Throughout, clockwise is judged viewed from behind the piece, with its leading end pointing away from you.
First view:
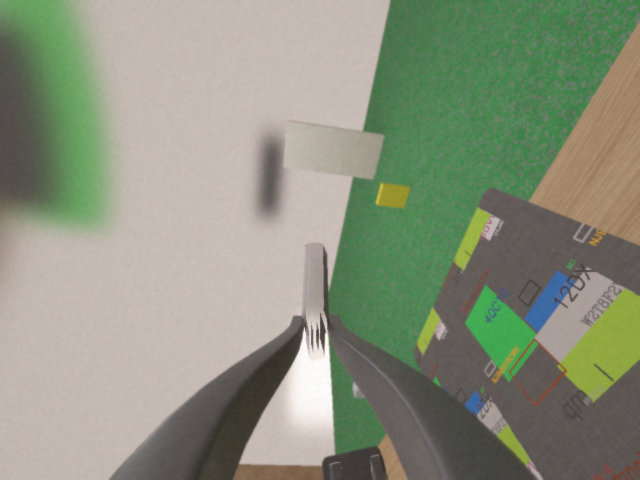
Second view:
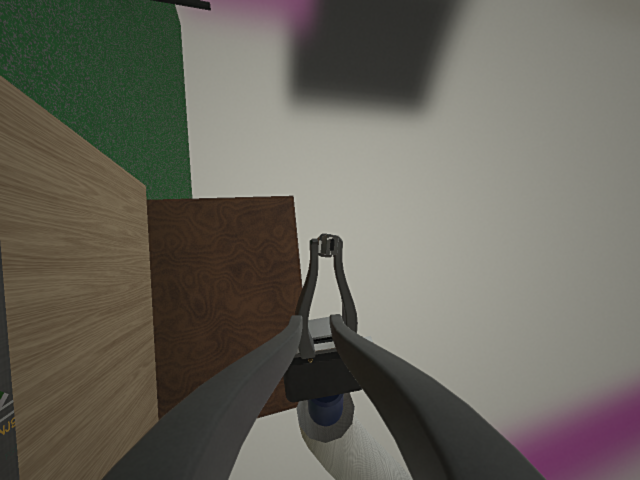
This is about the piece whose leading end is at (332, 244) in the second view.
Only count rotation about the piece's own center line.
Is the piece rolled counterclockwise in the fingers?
Yes
